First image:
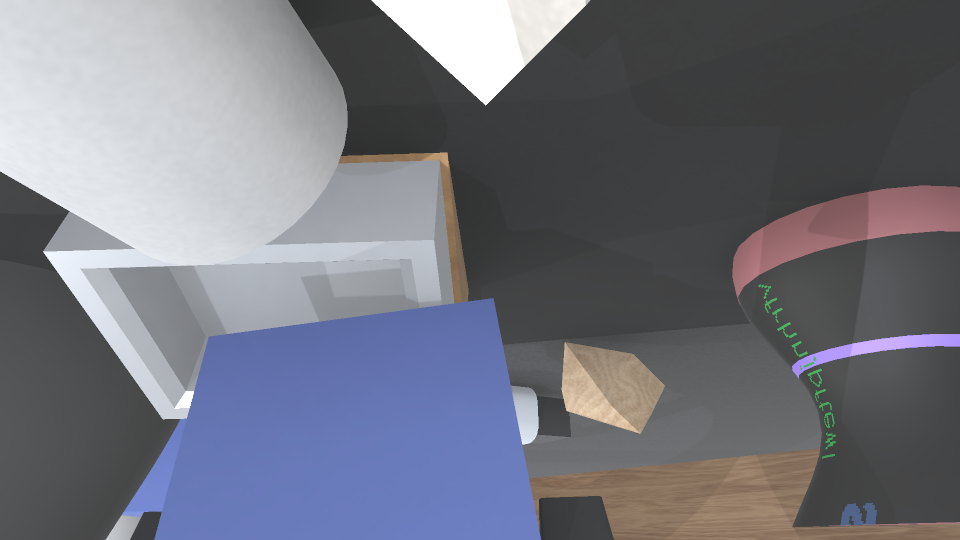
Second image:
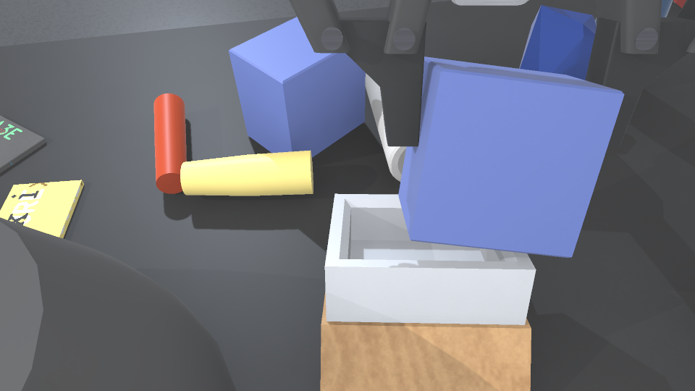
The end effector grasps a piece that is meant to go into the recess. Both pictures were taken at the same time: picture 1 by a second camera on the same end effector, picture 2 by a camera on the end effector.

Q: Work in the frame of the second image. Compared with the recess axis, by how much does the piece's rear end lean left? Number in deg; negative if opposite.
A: -6
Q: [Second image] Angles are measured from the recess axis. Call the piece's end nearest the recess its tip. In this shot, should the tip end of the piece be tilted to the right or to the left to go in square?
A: It should be tilted to the right.
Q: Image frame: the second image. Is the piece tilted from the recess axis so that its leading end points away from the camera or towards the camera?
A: Towards
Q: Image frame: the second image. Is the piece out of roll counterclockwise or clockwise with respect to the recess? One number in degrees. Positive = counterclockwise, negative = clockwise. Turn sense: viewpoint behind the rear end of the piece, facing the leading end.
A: 2
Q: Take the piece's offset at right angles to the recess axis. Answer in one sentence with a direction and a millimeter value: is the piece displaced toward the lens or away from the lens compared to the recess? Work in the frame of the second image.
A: It is displaced 2.6 mm toward the lens.
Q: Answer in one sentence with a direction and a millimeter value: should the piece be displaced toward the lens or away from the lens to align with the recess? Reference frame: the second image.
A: It should be displaced 2.6 mm away from the lens.
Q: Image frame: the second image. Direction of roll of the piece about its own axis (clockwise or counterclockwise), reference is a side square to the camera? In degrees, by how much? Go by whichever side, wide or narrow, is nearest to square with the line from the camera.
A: Counterclockwise, 19°
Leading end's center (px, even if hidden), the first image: [371, 381]
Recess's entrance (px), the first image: [278, 343]
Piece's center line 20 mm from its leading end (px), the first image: [370, 502]
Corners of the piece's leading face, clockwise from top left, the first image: [215, 335], [489, 298], [499, 419], [271, 452]
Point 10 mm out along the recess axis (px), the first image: [262, 400]
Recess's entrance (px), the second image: [421, 226]
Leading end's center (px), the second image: [476, 225]
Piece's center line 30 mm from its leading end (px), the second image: [502, 111]
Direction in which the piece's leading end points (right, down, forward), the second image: [-0.12, 0.93, 0.35]
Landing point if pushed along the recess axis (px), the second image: [474, 237]
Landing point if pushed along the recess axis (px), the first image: [374, 362]
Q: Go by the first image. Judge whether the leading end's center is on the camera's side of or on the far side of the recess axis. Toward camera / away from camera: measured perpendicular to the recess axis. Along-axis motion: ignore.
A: Far side
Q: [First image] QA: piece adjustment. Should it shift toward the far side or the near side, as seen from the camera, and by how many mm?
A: Near side, 0.9 mm
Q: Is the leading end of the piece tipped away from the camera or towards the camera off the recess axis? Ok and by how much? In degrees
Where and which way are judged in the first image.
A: Away, 7°
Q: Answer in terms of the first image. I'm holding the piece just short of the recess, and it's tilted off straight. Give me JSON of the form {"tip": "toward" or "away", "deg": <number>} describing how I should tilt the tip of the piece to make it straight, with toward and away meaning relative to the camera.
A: {"tip": "toward", "deg": 7}
